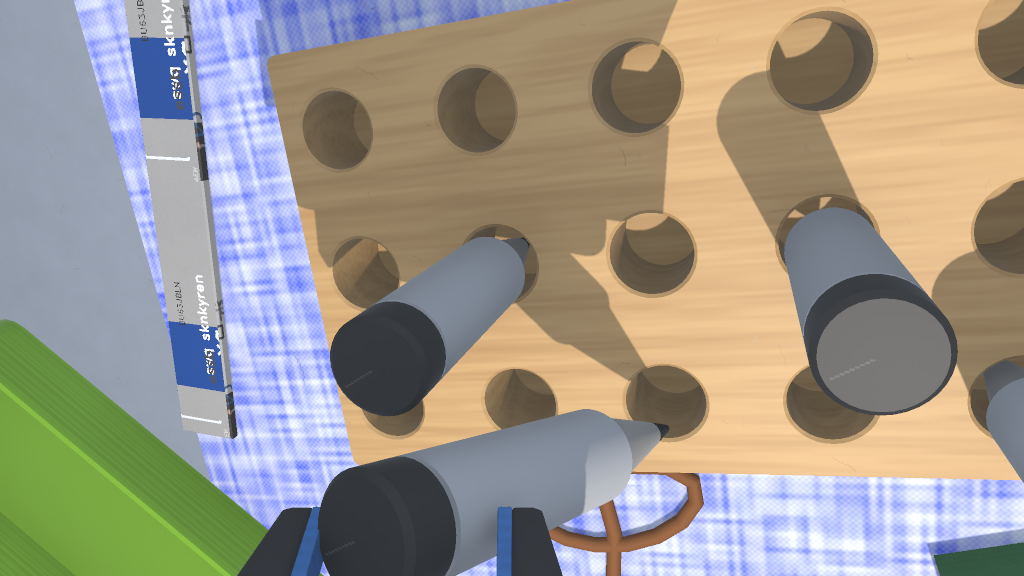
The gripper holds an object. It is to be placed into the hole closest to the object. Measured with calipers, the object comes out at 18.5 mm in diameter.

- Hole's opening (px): (665, 403)
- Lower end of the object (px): (665, 428)
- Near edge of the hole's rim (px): (672, 367)
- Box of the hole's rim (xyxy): [625, 366, 706, 439]
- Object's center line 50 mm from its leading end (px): (552, 469)
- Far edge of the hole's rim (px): (658, 438)
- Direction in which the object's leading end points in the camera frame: [0.59, 0.01, 0.81]
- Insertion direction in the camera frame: [0.29, -0.28, 0.92]
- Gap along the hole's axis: 10.6 mm
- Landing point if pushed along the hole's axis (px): (669, 409)
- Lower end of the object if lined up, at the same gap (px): (661, 422)

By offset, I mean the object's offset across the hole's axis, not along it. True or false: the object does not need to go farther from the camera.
True

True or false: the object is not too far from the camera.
False

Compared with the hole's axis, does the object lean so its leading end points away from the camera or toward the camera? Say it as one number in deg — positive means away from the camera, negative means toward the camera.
12.7

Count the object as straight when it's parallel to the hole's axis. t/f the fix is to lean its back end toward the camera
false

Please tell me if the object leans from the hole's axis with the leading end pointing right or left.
Right

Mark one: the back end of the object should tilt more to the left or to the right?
right

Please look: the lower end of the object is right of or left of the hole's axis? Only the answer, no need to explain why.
Right
